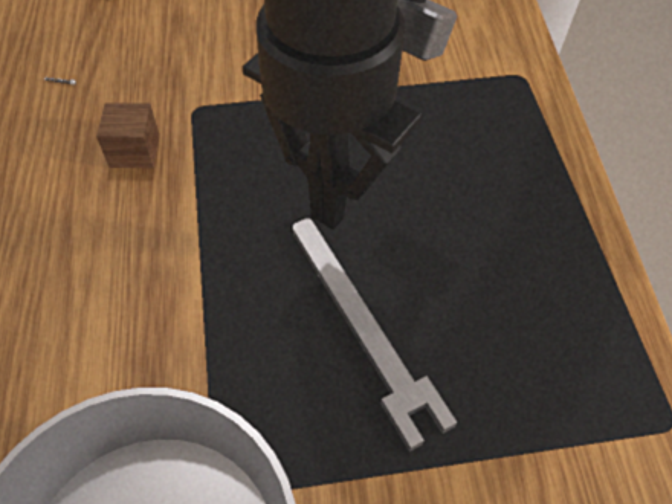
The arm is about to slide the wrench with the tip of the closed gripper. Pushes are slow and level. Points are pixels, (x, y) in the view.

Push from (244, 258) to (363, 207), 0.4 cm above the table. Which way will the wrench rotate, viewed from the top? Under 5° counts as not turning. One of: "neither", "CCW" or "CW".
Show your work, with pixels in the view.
In the view, it goes mostly right.
The center of mass is at (367, 331).
The push's line passes above the center of mass.
Pushing right, above the center of mass, turns it clockwise.
Answer: CW
